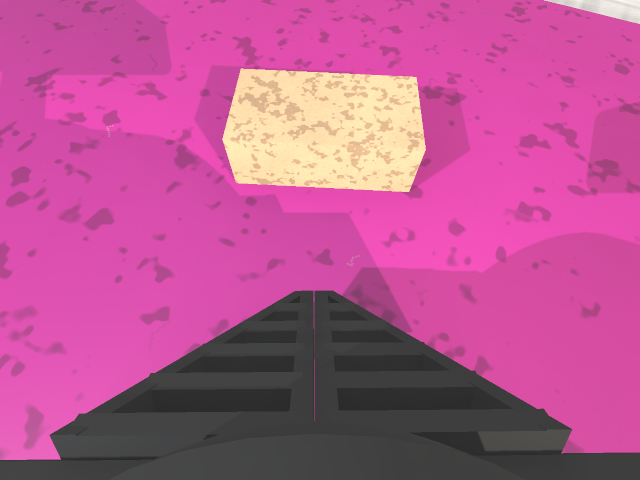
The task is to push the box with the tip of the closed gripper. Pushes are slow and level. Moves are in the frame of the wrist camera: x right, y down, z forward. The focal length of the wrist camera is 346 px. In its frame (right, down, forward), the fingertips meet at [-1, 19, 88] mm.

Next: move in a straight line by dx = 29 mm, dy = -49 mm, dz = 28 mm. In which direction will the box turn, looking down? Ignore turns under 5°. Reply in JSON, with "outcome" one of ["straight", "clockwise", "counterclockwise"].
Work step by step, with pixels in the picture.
The push goes from [314, 313] to [403, 149].
In the picture, it goes mostly up.
The center of mass is at [325, 130].
The push's line passes right of the center of mass.
Pushing up, right of the center of mass, turns it counterclockwise.
Answer: {"outcome": "counterclockwise"}

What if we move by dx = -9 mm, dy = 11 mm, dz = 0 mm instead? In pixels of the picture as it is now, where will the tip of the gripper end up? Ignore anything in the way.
[280, 357]
